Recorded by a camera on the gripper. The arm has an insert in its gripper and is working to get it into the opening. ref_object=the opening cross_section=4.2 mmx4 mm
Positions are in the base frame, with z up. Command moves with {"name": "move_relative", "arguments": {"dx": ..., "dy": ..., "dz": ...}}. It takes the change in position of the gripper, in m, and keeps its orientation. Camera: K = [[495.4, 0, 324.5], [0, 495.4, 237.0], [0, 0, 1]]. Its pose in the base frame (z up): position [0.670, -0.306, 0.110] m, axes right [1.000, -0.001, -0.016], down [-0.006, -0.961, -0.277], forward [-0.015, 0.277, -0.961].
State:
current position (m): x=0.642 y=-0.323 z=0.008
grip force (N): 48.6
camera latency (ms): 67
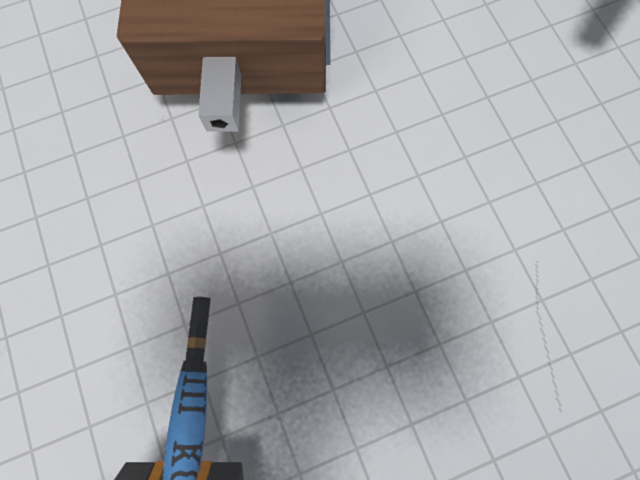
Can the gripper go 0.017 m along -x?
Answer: {"name": "move_relative", "arguments": {"dx": -0.017, "dy": 0.000, "dz": 0.000}}

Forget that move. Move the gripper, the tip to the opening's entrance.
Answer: {"name": "move_relative", "arguments": {"dx": 0.000, "dy": 0.041, "dz": -0.003}}
